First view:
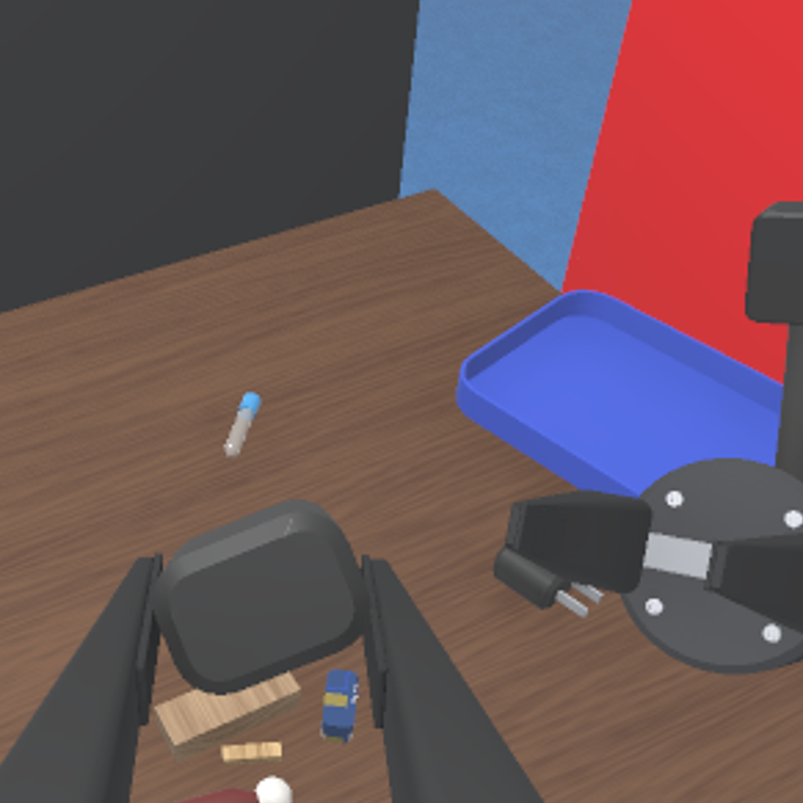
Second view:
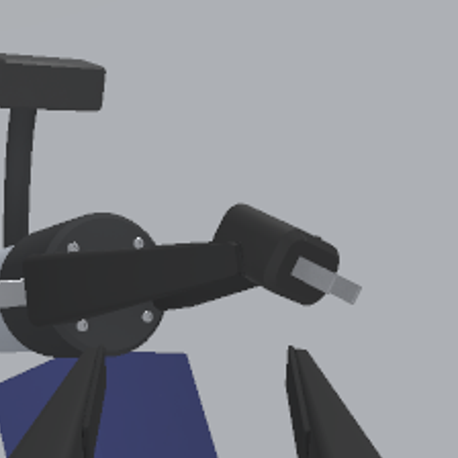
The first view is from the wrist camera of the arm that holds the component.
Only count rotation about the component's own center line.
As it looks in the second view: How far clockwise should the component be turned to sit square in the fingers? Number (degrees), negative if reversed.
-22

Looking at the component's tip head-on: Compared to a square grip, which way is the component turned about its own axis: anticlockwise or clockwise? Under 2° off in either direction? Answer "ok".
clockwise

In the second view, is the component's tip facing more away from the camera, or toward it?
toward
